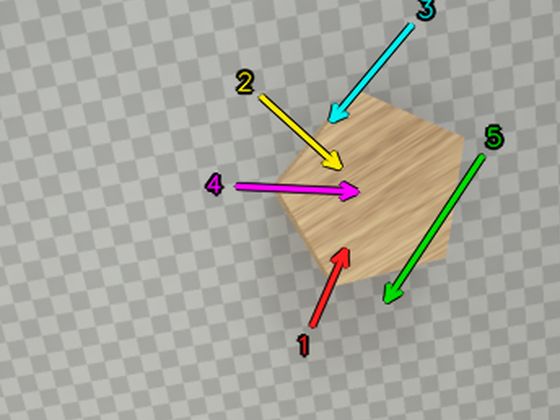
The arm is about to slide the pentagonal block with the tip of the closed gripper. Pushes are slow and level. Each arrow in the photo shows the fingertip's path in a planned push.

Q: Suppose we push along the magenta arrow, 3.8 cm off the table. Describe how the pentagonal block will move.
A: It slides along with almost no turn.
